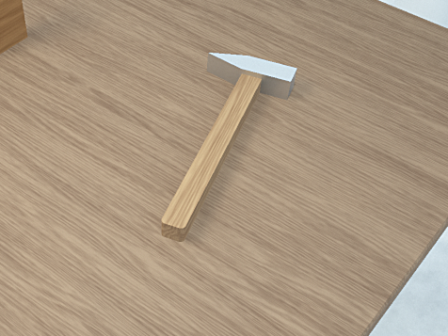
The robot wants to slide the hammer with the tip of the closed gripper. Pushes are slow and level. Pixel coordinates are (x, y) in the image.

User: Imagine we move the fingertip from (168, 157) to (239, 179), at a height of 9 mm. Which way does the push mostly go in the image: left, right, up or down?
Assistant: right

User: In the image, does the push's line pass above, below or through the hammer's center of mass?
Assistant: Below it

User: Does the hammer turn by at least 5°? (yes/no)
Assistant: yes
